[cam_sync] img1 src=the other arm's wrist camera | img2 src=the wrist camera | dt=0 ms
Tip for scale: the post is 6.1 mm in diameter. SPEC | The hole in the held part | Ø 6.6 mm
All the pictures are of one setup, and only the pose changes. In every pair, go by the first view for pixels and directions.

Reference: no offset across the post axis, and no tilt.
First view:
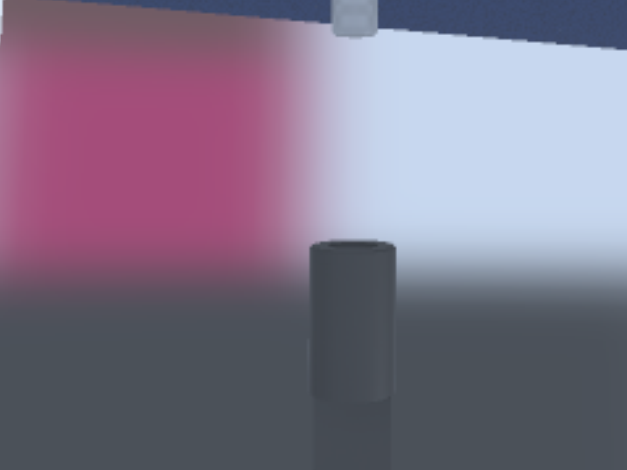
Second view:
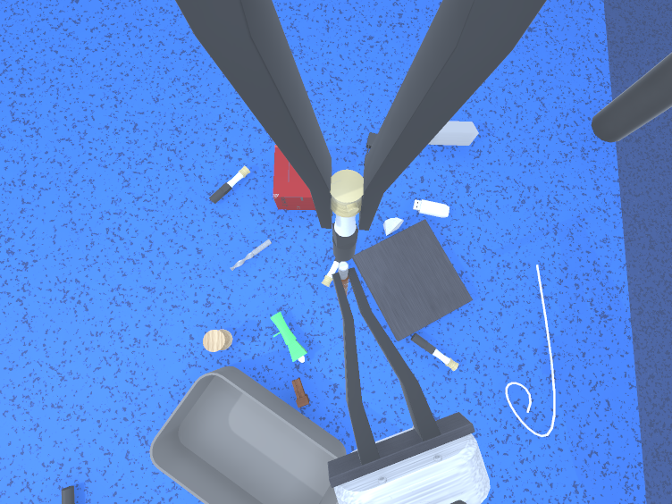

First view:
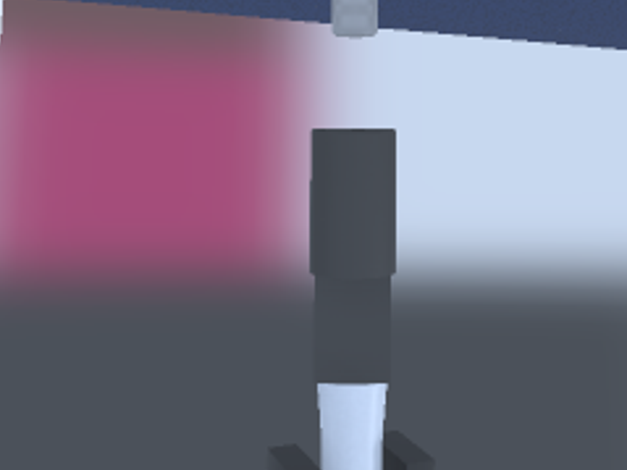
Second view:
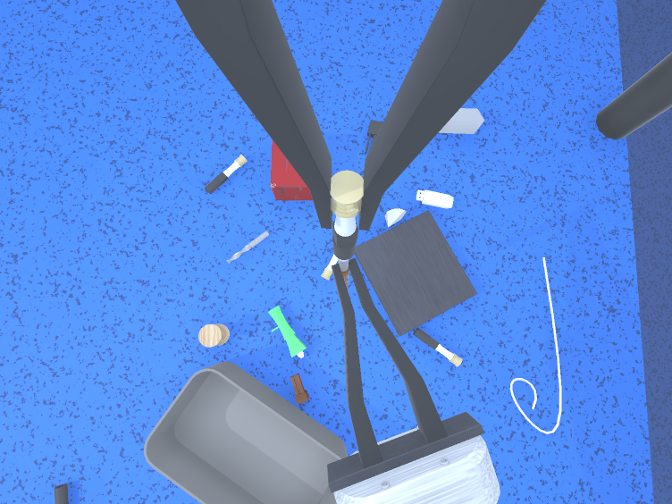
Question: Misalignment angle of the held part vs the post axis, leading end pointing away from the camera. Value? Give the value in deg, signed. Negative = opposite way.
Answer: 0
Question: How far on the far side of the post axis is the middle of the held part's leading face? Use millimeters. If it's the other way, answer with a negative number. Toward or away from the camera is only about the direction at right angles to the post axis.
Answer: 0
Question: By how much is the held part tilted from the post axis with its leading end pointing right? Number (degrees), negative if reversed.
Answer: 0
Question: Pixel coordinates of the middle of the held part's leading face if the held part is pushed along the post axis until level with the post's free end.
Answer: (354, 35)
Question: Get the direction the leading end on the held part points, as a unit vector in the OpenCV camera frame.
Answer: [0.00, -1.00, 0.07]

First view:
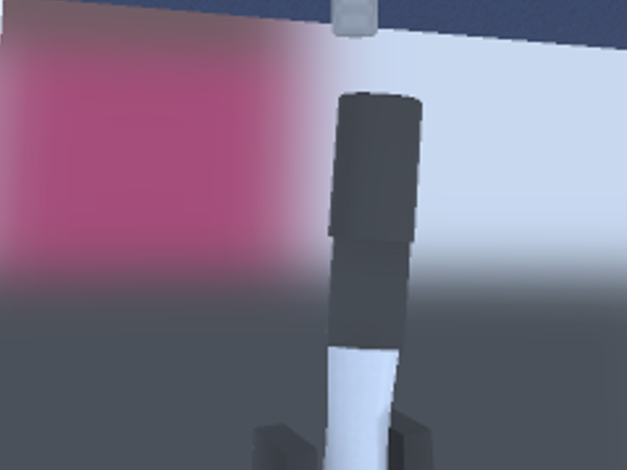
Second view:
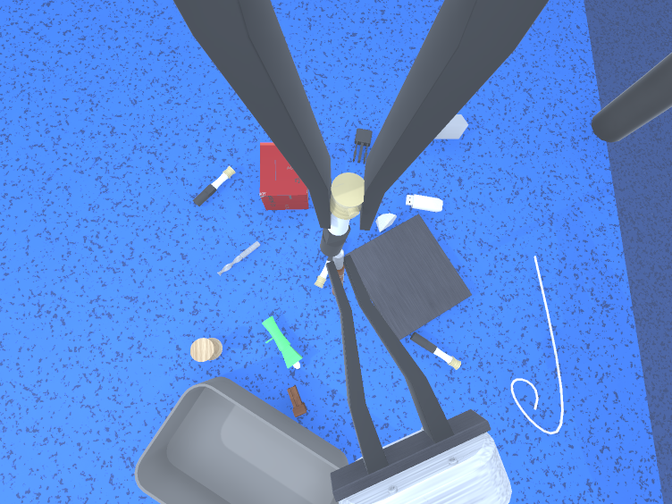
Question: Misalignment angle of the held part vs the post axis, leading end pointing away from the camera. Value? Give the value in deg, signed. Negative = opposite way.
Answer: 7
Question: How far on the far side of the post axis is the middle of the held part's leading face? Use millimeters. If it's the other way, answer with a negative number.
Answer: 2
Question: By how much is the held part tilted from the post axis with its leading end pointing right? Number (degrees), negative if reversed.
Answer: 4
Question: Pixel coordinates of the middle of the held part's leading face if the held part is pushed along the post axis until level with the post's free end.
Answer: (381, 37)
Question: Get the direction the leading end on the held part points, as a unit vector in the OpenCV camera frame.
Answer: [0.07, -0.98, 0.19]

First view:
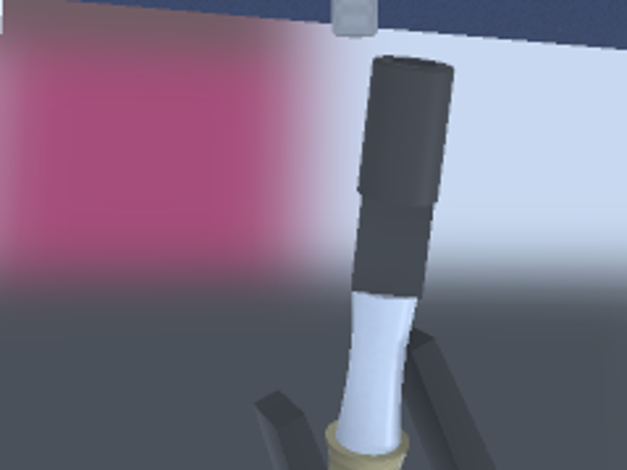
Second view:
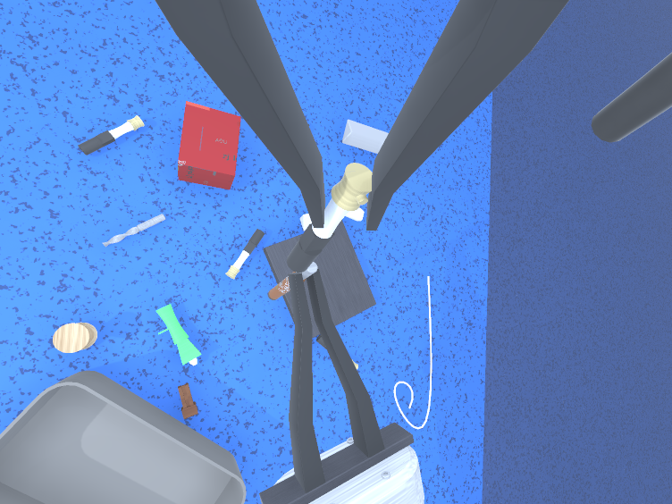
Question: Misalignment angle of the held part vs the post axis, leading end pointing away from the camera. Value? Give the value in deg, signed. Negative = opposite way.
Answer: -11
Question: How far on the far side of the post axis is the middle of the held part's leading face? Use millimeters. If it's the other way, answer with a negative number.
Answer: 4
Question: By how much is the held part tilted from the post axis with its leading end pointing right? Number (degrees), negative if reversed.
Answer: 7
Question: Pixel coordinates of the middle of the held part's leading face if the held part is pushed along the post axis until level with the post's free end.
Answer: (413, 38)
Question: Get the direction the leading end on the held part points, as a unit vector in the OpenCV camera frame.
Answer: [0.12, -0.99, -0.11]

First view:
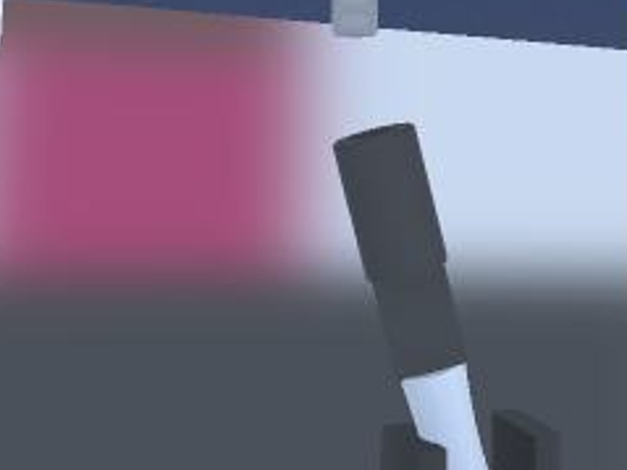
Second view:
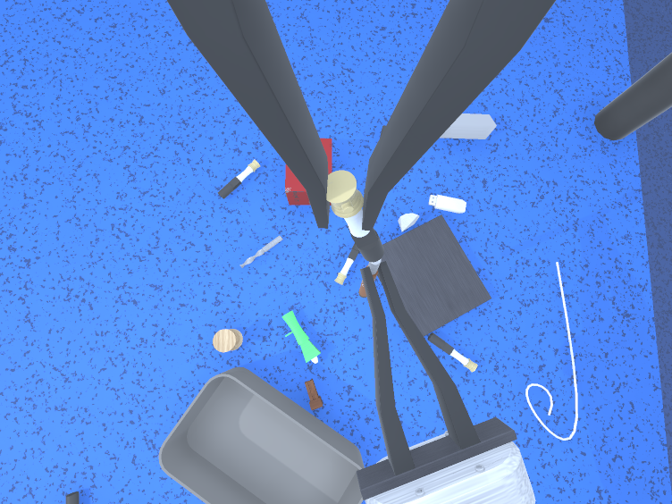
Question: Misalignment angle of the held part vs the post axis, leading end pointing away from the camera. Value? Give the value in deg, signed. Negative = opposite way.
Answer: -6
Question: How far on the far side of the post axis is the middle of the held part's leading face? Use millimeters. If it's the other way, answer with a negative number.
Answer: 1
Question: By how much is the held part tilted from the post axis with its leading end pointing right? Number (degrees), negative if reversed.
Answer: -14
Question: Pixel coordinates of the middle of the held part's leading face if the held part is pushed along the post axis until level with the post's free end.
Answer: (373, 36)
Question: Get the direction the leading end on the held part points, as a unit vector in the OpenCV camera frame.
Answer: [-0.24, -0.97, -0.04]
